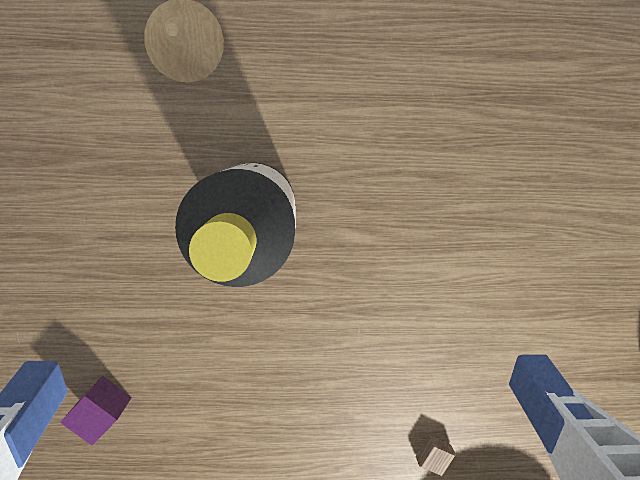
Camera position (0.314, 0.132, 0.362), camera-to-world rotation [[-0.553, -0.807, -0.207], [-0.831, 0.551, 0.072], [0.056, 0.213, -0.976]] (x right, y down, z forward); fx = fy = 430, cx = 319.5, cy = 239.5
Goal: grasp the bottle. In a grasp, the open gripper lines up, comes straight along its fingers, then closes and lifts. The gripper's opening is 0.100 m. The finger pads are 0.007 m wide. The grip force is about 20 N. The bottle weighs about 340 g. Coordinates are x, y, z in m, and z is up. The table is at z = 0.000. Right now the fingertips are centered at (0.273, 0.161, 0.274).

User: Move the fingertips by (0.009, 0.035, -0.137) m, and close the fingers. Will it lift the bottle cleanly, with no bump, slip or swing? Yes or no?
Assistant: No

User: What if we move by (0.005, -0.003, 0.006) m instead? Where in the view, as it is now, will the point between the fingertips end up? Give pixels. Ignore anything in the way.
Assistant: (294, 364)

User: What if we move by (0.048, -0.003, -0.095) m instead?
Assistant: (236, 166)
